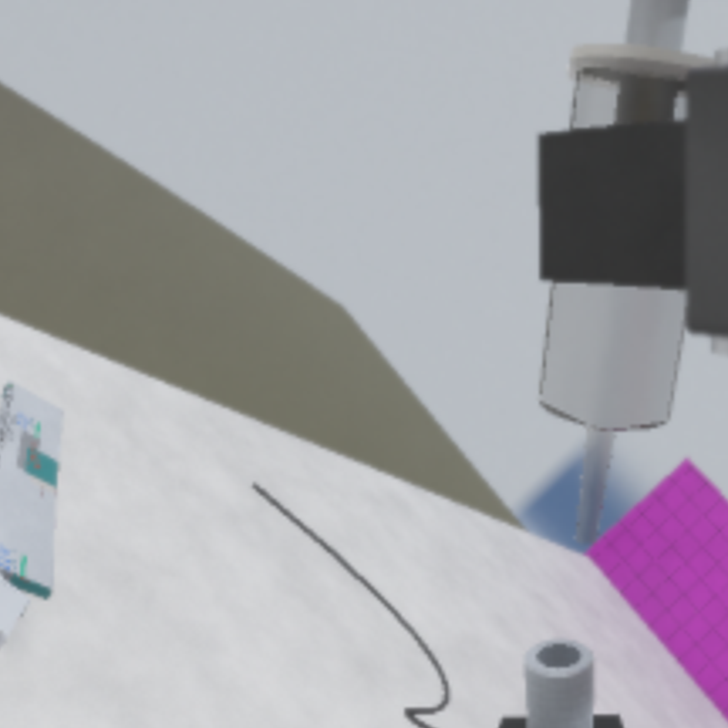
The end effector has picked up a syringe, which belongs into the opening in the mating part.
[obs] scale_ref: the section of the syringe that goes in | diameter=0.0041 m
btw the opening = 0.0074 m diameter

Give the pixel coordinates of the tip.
[586, 539]

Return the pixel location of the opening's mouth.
[558, 655]

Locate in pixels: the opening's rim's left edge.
[536, 656]

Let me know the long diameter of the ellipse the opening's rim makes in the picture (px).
45

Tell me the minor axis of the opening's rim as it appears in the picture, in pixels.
24

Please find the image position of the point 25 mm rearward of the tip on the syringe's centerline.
[607, 383]

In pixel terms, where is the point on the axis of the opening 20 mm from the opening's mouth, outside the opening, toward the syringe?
[556, 544]

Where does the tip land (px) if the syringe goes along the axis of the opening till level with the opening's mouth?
[586, 650]

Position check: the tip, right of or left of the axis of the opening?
right

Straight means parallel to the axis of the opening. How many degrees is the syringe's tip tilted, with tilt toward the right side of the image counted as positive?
-7°

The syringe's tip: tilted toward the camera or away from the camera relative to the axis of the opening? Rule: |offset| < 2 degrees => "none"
away

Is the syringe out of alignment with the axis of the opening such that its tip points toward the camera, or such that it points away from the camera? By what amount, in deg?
4 degrees away
